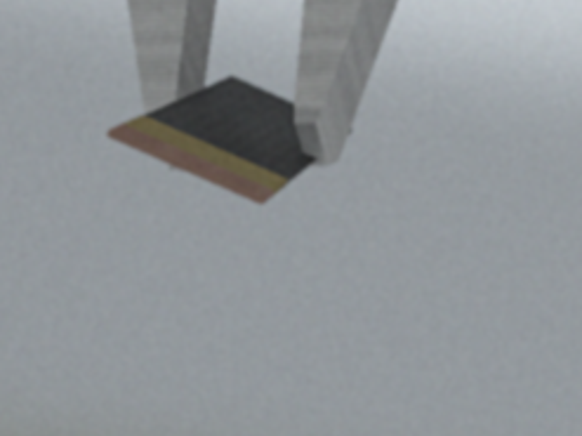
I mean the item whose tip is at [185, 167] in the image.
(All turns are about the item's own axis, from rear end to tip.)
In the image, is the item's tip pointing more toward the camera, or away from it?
toward

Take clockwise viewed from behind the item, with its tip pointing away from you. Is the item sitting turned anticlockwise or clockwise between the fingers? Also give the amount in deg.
26 degrees anticlockwise

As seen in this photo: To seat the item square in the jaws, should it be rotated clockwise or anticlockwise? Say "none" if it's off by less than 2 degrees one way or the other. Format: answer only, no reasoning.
anticlockwise
